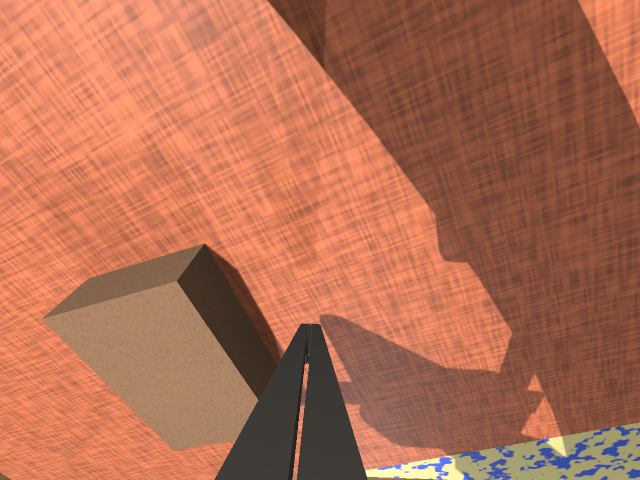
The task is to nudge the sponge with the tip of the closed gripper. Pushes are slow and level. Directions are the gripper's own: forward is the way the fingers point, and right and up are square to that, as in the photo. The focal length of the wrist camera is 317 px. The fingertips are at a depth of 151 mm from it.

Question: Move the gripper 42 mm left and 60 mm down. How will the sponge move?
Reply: It slides, and turns clockwise by about 25° (seen from above).

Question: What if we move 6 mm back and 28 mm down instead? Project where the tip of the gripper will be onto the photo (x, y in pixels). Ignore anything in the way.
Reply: [310, 377]
